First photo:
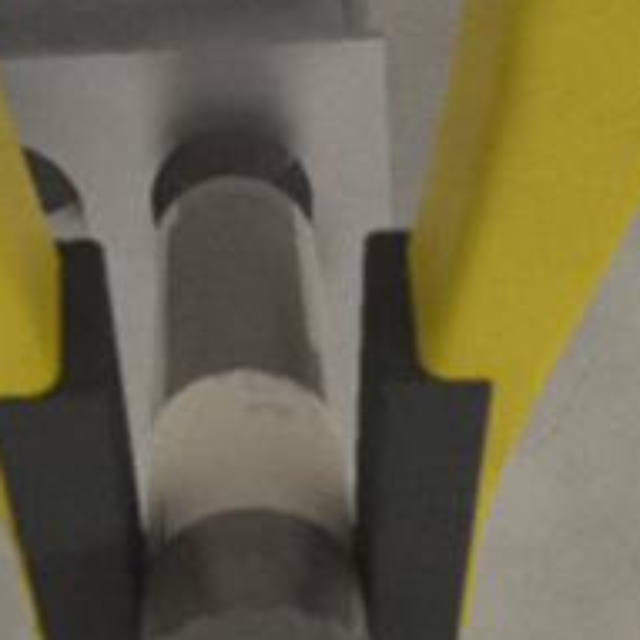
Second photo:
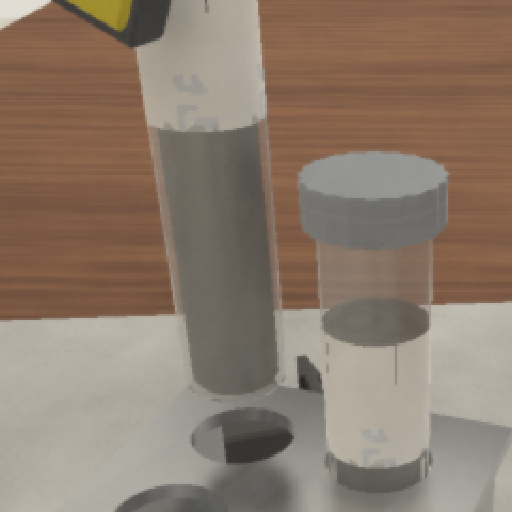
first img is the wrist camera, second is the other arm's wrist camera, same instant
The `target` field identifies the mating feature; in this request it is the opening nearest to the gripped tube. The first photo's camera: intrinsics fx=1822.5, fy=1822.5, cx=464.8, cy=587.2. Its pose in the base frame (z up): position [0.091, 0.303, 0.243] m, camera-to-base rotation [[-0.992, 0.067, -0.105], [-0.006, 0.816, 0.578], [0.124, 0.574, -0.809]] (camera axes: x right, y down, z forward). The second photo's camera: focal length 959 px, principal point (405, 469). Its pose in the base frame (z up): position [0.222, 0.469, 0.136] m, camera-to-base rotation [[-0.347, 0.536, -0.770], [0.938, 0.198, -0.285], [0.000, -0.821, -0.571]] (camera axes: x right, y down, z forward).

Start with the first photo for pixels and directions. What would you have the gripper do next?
It's lined up and straight, so push it straight in.
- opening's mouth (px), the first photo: (232, 205)
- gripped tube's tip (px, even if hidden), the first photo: (234, 247)
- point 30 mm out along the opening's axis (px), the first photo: (238, 322)
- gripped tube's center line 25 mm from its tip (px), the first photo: (240, 352)
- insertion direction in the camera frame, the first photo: [-0.12, -0.57, 0.81]
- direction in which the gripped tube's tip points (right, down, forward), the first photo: [-0.12, -0.57, 0.81]
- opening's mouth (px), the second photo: (243, 434)
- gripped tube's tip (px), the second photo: (237, 379)
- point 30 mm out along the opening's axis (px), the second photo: (226, 282)
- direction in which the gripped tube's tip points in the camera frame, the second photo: [0.00, 0.82, 0.57]
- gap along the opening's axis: 11.6 mm
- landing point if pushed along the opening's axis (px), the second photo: (243, 434)
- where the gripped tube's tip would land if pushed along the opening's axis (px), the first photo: (232, 205)
